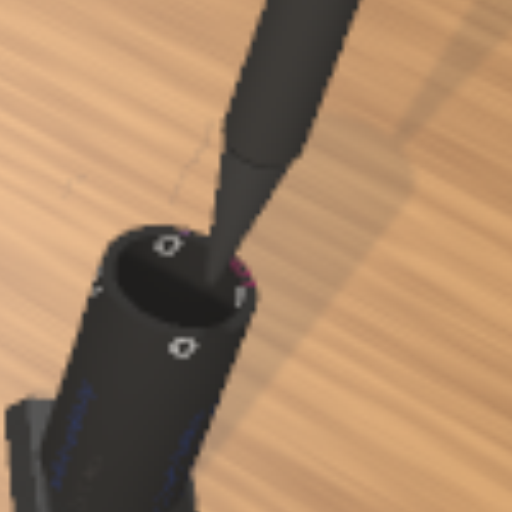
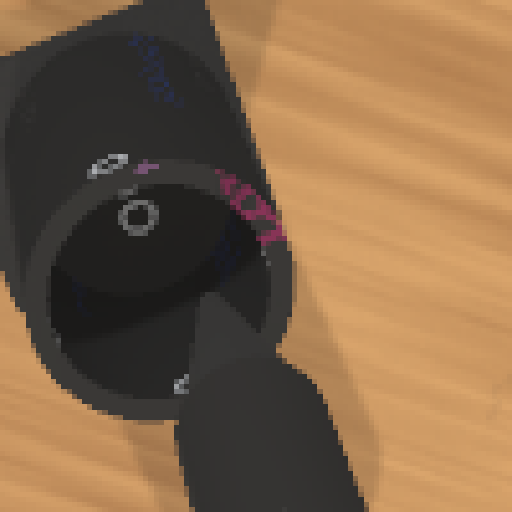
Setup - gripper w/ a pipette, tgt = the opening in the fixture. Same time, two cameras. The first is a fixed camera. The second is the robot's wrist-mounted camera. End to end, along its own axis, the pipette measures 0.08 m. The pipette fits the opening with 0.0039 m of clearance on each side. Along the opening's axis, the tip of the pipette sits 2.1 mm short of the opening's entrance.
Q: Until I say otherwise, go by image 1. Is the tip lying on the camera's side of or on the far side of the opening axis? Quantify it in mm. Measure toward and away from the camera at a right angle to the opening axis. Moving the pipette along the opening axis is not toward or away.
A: Camera's side, 0.1 mm

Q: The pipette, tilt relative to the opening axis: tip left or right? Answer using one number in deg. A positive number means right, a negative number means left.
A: +0.2

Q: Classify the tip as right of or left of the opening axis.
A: Right

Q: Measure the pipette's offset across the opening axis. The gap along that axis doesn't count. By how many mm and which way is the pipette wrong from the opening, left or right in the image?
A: 3.7 mm right
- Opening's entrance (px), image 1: (179, 280)
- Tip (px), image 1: (210, 279)
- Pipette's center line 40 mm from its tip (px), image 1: (299, 36)
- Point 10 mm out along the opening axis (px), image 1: (199, 224)
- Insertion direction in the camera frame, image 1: [-0.17, 0.68, 0.71]
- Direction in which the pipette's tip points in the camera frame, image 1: [-0.17, 0.68, 0.71]
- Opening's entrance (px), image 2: (159, 294)
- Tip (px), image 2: (211, 302)
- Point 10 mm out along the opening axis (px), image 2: (172, 343)
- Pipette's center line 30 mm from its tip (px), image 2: (262, 465)
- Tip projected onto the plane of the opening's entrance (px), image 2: (207, 293)
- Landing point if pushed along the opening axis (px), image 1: (206, 291)
